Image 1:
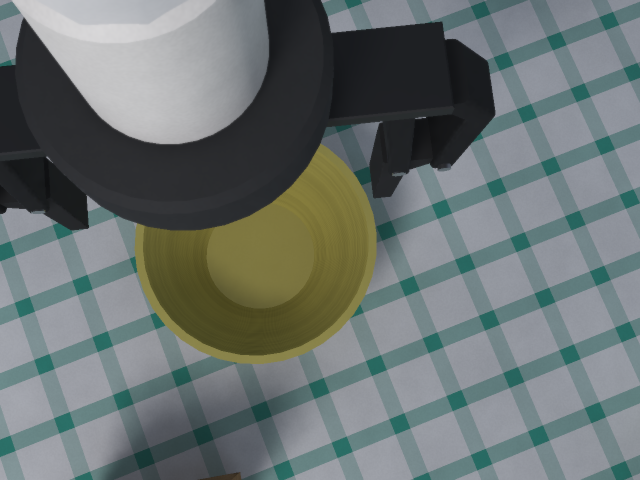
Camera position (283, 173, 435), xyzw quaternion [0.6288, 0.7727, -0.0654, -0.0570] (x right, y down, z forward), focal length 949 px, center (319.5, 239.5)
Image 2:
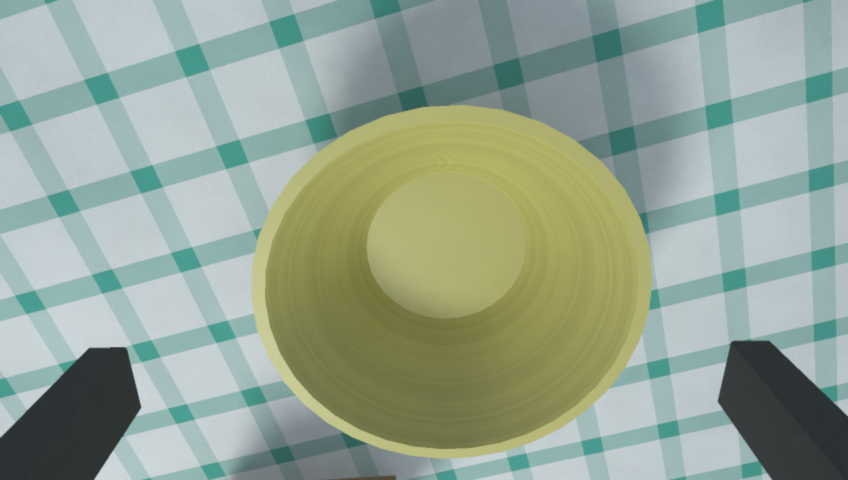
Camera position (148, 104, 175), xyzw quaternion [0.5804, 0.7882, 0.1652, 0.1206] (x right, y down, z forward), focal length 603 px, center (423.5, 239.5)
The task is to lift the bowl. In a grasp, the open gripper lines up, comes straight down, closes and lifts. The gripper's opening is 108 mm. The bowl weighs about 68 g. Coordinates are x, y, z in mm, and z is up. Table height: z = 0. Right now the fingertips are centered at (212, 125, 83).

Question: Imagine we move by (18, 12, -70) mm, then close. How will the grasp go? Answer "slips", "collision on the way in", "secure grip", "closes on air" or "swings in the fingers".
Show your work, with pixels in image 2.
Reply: Open fingertips: (269, 295) and (624, 291)
Their height above the table: 13 mm
Way in: clear.
The fingers overlap it by 25 mm from their tips.
Width at the pads: 100 mm
Once gripped, the pads press on it about 10° from head-on.
Weight: about 68 g
Center of mass: (448, 268), 11 mm horizontally from the middle of where it's gripped
The pads can hold that.
Answer: secure grip
